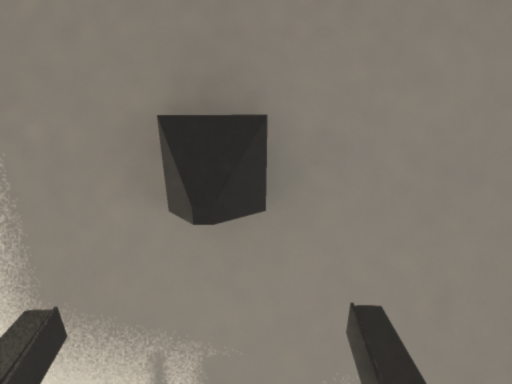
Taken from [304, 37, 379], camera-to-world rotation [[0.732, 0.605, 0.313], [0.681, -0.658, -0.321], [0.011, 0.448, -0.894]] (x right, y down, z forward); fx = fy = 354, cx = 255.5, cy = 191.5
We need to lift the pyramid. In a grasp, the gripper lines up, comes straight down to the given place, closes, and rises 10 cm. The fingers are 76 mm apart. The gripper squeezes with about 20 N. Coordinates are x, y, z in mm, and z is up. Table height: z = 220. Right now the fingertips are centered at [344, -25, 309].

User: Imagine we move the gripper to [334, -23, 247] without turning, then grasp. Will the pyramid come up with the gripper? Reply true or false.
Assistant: true

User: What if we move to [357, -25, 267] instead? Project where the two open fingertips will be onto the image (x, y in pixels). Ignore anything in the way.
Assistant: [144, 252] and [342, 249]

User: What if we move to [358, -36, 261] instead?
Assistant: [136, 259] and [321, 257]

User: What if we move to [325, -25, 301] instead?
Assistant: [15, 263] and [295, 259]

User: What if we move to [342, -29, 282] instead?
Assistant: [89, 260] and [313, 258]

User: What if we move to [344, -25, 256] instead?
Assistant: [126, 218] and [315, 216]
